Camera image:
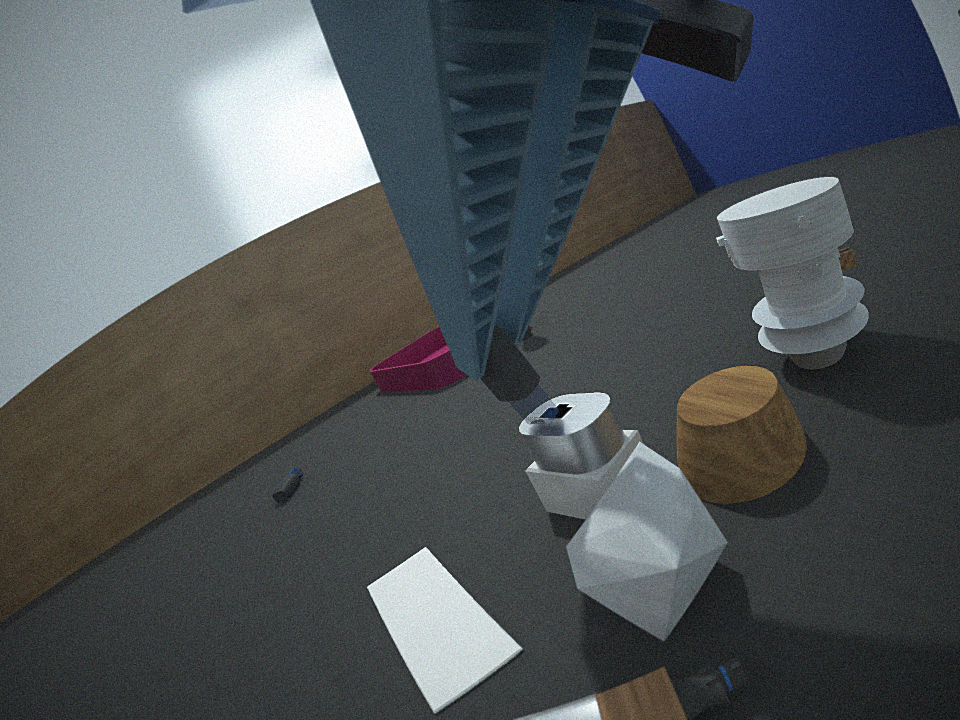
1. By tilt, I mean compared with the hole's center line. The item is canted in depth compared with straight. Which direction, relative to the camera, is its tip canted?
Away from the camera

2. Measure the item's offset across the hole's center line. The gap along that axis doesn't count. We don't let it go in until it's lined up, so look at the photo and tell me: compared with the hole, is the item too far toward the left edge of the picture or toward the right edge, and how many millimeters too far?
Toward the left edge, 5 mm

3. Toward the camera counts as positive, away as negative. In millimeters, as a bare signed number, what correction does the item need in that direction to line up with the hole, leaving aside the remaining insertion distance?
-4

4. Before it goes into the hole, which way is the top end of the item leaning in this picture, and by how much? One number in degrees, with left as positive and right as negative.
12°

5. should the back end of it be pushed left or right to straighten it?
right

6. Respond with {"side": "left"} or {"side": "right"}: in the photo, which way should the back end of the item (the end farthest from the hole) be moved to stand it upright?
{"side": "right"}
